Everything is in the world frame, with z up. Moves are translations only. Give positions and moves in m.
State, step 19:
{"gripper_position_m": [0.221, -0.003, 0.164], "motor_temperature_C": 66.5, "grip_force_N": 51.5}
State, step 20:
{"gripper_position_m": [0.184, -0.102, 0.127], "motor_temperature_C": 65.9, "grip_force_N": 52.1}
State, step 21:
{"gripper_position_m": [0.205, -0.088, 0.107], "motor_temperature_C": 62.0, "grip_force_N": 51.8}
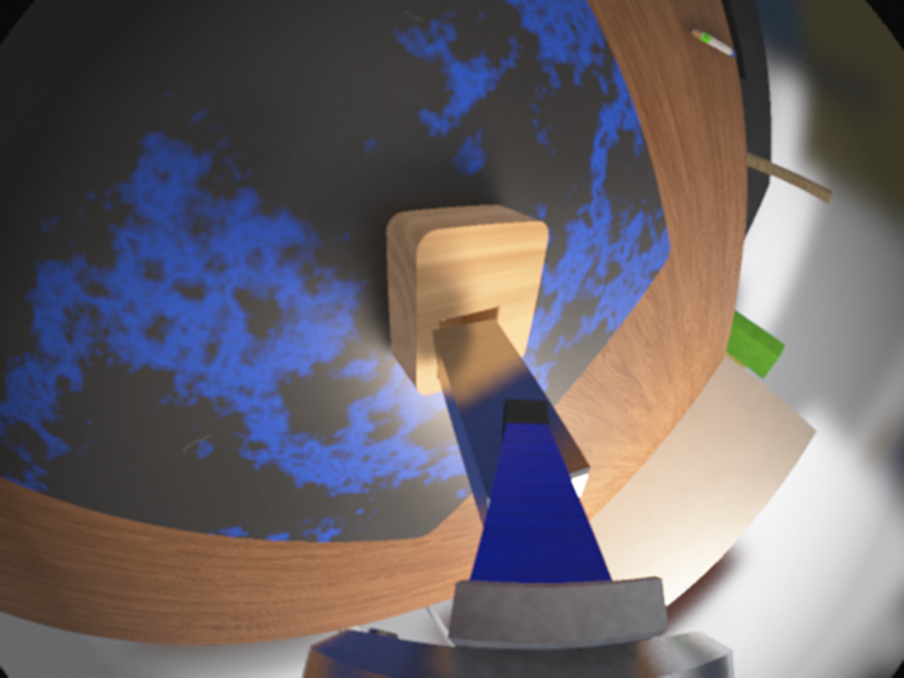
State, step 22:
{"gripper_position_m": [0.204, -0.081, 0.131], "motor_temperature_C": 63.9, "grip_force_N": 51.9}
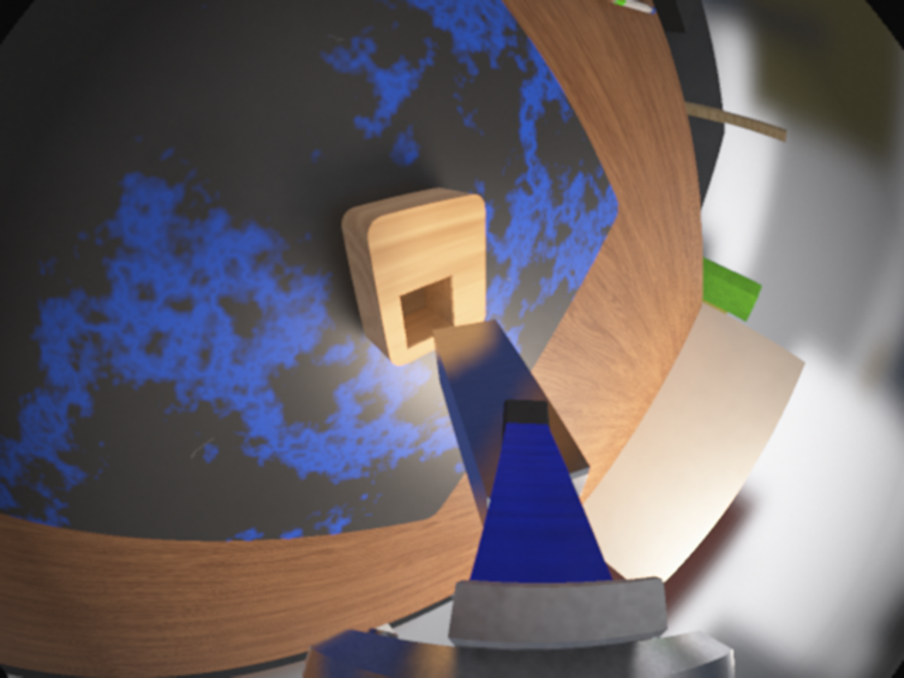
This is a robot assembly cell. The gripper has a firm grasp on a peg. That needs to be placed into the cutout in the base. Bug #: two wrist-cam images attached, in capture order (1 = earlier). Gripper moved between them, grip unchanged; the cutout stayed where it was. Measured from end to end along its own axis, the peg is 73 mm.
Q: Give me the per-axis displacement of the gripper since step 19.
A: [-0.017, -0.078, -0.033]

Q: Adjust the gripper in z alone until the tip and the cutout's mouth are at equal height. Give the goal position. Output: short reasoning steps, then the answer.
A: Now at [0.204, -0.081, 0.131]
Move by [0.000, 0.000, -0.033]
x: 0.204 + 0.000 = 0.204
y: -0.081 + 0.000 = -0.081
z: 0.131 - 0.033 = 0.098
Answer: [0.204, -0.081, 0.098]

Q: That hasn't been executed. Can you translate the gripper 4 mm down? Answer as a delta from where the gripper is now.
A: [0.000, 0.000, -0.004]

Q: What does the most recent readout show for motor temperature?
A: 63.9 C
